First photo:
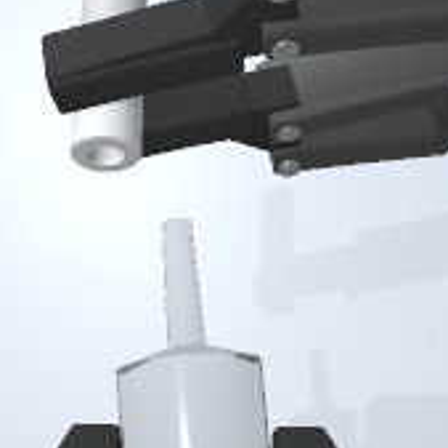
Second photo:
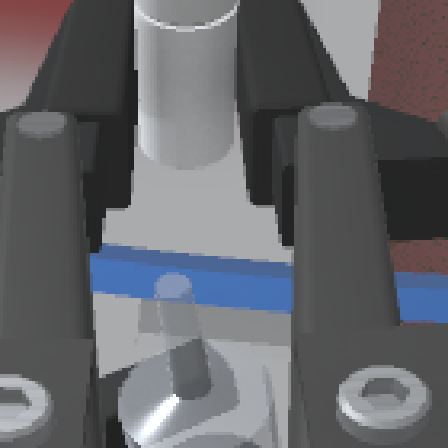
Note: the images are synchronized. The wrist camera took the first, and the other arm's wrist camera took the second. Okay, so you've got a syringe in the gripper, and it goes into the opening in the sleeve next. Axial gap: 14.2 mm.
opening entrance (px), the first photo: (105, 156)
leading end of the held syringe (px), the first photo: (176, 221)
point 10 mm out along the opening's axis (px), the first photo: (103, 208)
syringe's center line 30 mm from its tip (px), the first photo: (192, 410)
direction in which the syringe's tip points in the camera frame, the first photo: [-0.09, -0.99, 0.12]
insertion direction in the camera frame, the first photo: [-0.02, -0.97, 0.24]
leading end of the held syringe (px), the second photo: (172, 285)
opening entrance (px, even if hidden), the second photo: (186, 140)
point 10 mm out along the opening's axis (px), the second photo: (186, 197)
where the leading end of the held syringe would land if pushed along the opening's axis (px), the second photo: (171, 206)
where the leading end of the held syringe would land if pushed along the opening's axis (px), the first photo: (177, 144)
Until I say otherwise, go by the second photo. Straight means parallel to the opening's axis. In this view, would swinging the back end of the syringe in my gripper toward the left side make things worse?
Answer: No
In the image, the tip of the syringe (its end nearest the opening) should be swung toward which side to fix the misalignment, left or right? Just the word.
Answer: right
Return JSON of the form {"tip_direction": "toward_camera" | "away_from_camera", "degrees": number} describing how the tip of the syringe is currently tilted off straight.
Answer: {"tip_direction": "away_from_camera", "degrees": 4}
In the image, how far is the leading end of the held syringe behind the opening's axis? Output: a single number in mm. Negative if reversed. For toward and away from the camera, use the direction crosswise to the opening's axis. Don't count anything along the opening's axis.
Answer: -13
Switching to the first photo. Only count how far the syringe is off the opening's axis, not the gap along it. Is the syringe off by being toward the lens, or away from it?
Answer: Toward the lens, 4 mm.
